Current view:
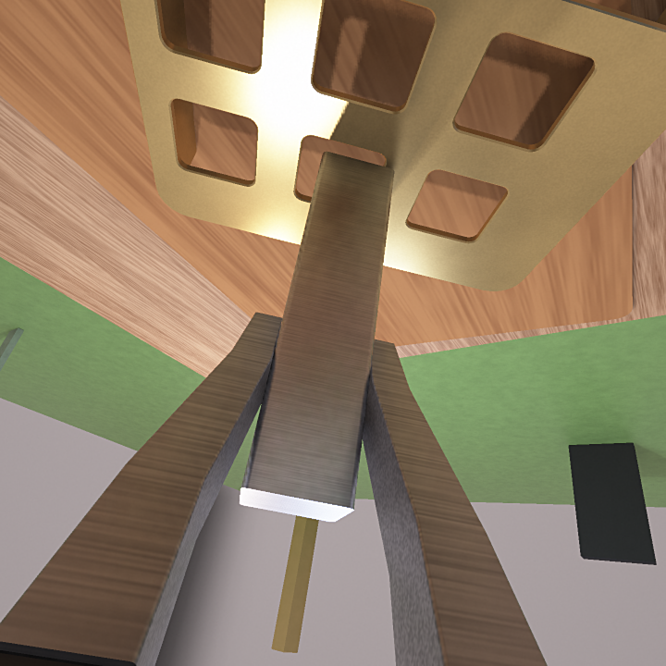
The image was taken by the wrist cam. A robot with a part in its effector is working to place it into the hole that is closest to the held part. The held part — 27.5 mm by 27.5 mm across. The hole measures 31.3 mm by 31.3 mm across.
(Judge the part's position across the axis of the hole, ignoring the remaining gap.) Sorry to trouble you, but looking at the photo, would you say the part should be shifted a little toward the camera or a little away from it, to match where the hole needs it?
toward

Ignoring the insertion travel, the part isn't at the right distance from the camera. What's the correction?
Bring it closer to the camera.

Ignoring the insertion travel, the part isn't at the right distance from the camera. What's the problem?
It's too far from the camera.

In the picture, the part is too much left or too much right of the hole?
Too much right

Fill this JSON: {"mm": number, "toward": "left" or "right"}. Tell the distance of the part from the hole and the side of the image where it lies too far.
{"mm": 6.1, "toward": "right"}

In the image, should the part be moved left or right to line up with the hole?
Left
